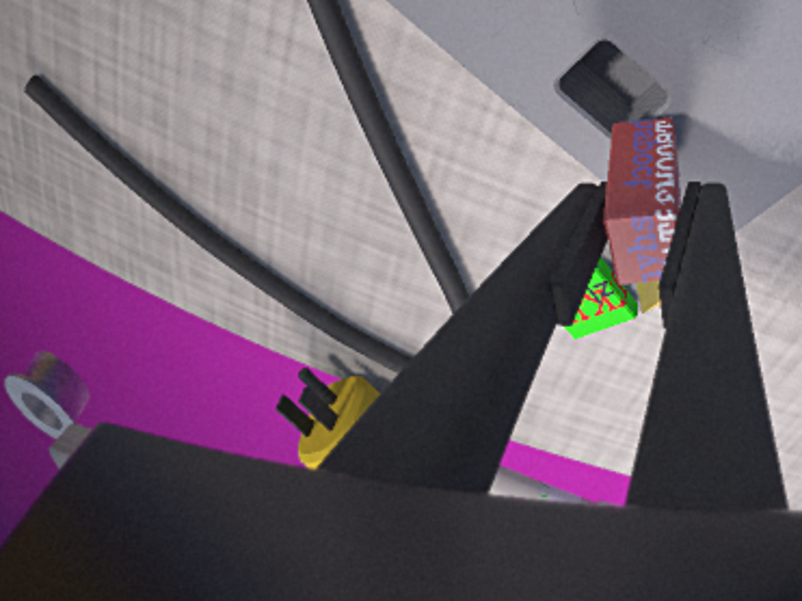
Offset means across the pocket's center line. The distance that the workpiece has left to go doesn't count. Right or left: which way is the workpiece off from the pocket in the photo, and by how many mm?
Right, 9 mm

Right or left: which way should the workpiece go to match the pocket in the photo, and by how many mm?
Left, 9 mm

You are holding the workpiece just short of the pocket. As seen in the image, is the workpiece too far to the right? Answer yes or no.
Yes

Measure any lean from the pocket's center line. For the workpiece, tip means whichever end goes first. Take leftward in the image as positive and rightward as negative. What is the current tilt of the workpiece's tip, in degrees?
4°

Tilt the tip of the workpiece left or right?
Right

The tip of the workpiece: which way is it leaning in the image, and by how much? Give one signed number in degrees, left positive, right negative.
4°

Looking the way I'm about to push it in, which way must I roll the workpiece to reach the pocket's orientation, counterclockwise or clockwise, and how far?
Counterclockwise, 40°.

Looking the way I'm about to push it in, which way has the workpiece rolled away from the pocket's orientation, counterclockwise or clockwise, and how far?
Clockwise, 40°.

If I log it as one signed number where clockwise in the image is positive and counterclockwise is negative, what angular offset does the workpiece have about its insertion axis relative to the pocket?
40°

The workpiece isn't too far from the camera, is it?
Yes, it is.

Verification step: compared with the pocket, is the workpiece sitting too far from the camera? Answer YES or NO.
YES

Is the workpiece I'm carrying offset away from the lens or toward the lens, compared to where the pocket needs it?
It's offset away from the lens.
